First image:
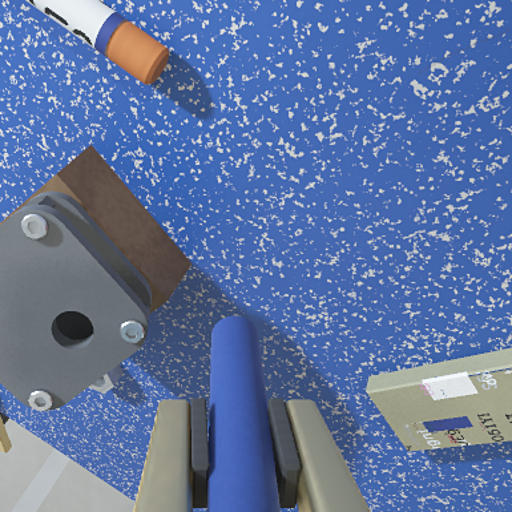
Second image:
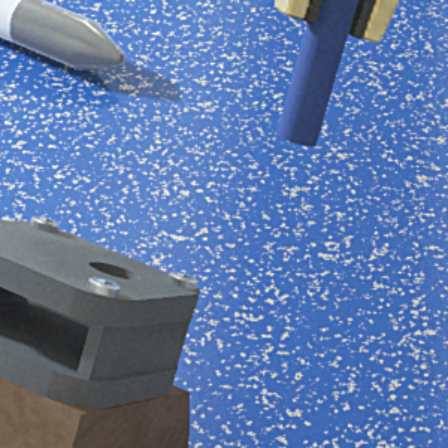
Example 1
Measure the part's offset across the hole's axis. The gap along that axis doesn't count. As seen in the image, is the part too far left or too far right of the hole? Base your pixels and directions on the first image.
Too far right

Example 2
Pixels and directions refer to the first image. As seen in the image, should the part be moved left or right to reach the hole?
Left

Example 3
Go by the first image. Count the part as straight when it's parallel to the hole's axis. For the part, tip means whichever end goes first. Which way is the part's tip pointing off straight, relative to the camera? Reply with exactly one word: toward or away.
toward

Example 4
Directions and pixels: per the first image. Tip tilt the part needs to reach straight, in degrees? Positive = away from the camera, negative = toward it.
+4.5°

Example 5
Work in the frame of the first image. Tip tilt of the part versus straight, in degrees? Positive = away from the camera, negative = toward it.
-4.5°

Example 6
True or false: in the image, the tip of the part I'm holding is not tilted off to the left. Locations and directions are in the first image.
True

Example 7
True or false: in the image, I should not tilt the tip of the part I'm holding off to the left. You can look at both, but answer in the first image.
False

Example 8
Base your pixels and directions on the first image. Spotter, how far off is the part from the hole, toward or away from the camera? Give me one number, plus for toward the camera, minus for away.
+21.0 mm

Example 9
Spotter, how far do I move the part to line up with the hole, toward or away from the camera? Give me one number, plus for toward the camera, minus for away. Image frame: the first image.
-21.0 mm

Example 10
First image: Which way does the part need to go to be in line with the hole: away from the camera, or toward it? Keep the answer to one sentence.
It needs to go away from the camera.
